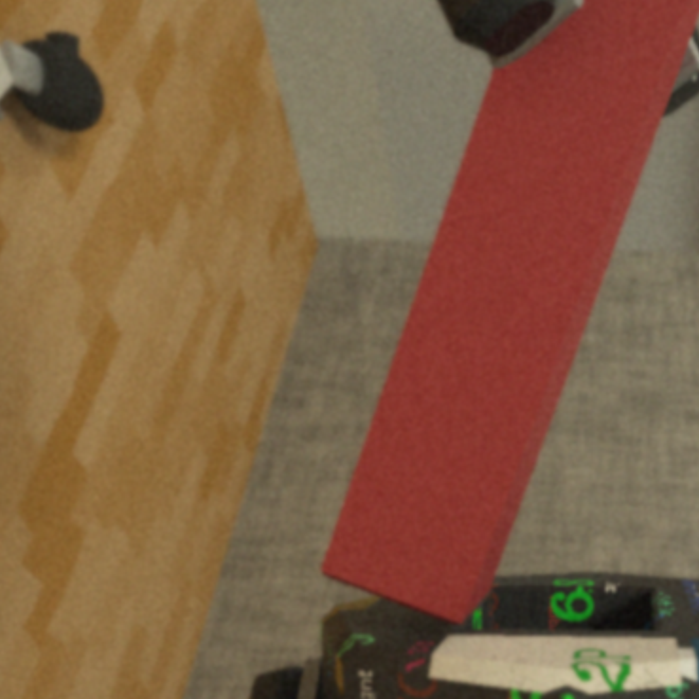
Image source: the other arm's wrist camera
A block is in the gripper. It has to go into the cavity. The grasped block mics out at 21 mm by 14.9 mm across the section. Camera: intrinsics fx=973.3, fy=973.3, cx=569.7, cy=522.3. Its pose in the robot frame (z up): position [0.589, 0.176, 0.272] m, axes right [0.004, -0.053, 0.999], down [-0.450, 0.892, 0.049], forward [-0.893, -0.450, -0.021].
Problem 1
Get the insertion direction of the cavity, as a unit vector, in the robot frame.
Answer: [-0.53, 0.84, 0.05]
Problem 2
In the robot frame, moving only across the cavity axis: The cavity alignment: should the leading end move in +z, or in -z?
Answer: +z
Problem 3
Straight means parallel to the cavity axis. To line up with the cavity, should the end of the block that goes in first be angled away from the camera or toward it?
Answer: toward
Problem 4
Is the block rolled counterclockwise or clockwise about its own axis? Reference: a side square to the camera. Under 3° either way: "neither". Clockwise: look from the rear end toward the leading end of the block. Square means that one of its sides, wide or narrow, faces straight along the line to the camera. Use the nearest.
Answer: Clockwise
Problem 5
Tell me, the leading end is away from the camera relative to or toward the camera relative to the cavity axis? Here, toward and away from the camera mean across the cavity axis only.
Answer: Toward
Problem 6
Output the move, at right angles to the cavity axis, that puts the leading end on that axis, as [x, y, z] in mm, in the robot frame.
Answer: [-6.7, -5.2, 16.5]
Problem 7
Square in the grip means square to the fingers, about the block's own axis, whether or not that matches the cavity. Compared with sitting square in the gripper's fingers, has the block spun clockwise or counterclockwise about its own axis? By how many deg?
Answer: Counterclockwise, 24°
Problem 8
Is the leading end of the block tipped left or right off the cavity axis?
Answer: Left
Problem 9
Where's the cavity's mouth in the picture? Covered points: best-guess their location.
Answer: (564, 605)
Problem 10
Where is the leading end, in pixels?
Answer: (411, 585)
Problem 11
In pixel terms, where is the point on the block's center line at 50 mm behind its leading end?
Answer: (569, 141)
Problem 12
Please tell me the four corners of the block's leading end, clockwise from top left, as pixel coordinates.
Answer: (325, 576), (375, 553), (483, 593), (454, 625)
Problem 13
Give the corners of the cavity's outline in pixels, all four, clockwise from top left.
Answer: (493, 585), (651, 587), (656, 629), (457, 627)
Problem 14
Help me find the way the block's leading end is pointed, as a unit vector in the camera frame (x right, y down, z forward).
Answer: [-0.35, 0.93, 0.10]
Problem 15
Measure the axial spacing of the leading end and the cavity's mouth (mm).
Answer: 3.6 mm
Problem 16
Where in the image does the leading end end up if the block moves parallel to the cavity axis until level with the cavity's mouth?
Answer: (411, 618)
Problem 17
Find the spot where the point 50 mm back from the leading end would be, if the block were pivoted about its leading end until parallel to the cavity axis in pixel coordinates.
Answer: (404, 112)
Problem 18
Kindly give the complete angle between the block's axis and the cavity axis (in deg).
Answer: 20°
